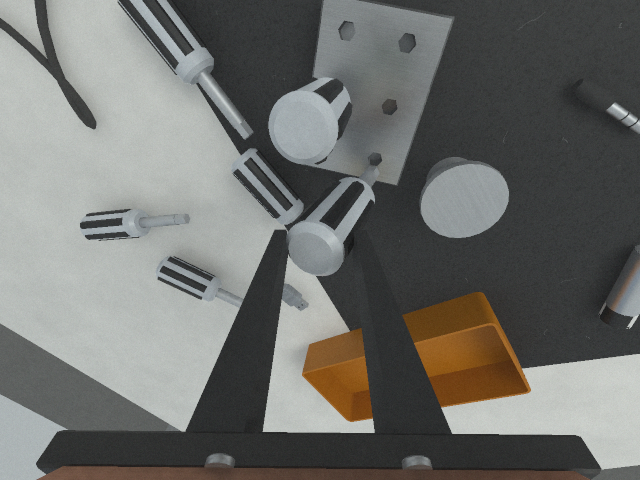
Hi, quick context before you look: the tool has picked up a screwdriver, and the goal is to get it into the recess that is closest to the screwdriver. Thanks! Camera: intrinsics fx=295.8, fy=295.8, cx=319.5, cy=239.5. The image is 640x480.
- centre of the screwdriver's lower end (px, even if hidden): (372,172)
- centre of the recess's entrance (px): (375,159)
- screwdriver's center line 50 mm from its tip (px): (352,198)
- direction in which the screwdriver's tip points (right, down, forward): [0.37, -0.48, 0.80]
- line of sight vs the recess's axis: 17°
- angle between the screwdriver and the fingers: 21°
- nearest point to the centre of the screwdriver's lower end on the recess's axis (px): (374,160)
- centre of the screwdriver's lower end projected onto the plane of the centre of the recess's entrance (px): (372,171)
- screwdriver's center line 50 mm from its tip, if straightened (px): (371,203)

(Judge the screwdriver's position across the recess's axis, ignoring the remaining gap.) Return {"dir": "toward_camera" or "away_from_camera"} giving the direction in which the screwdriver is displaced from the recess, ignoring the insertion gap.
{"dir": "away_from_camera"}

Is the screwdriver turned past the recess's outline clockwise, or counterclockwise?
counterclockwise

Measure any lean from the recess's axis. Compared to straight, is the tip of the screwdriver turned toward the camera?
No

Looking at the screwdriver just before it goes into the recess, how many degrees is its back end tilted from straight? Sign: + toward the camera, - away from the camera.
+2°

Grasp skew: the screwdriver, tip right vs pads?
yes

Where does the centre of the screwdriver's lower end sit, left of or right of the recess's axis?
left

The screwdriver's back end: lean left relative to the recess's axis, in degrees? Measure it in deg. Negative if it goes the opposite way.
12

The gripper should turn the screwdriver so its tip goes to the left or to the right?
So the tip goes to the left.
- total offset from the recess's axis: 8.7 mm
